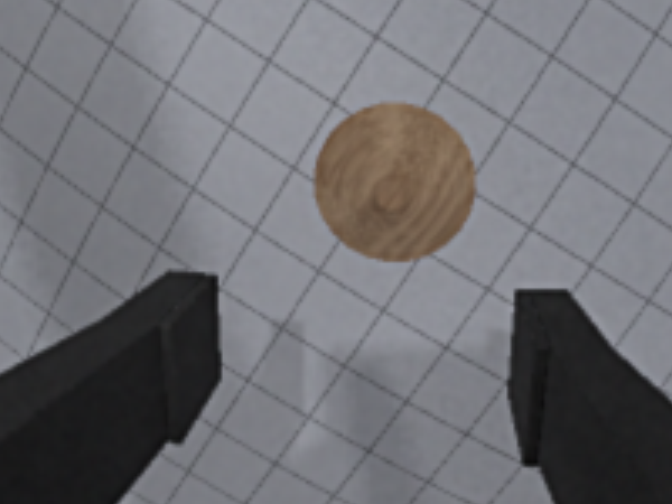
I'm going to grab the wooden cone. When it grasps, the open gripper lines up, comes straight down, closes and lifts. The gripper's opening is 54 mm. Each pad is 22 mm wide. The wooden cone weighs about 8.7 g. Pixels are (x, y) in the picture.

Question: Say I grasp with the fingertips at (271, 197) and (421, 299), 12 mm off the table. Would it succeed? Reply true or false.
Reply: false
